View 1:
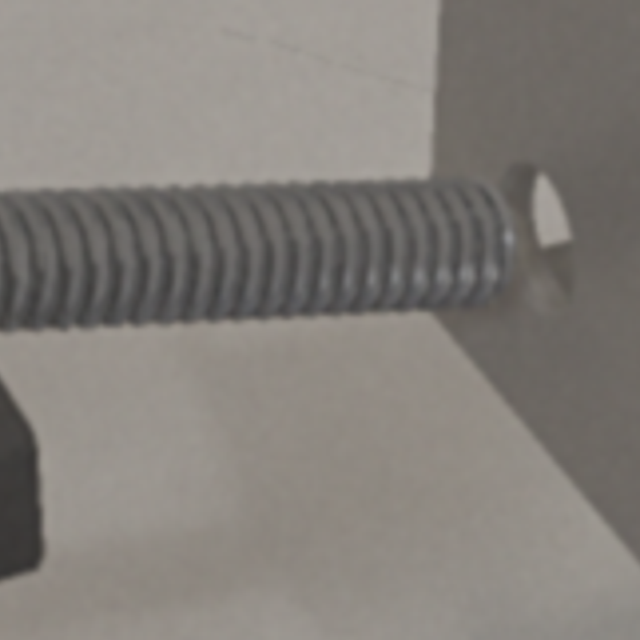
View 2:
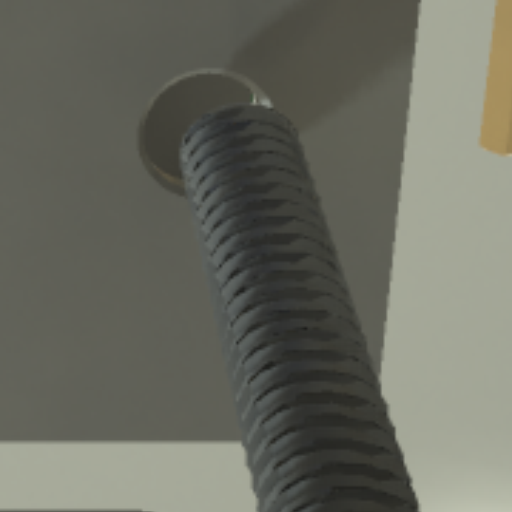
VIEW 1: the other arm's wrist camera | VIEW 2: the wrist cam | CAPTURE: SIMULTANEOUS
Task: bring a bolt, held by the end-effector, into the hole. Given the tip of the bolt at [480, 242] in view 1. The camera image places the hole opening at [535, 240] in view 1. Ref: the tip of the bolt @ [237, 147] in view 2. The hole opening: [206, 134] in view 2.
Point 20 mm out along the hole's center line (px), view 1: [229, 319]
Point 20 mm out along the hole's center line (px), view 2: [297, 251]
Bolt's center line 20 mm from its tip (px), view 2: [295, 354]
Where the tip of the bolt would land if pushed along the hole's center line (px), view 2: [225, 132]
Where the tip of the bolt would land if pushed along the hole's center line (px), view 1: [525, 231]
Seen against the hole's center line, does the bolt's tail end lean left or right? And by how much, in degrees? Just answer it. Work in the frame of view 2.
4.8° left
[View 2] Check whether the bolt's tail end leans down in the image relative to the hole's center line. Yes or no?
Yes
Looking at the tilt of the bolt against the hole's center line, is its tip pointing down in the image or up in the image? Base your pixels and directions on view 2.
Up
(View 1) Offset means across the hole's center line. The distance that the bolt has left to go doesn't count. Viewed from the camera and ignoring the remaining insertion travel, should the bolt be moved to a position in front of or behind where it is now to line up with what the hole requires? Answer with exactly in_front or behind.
in_front
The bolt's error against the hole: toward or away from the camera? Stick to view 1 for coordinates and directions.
Away
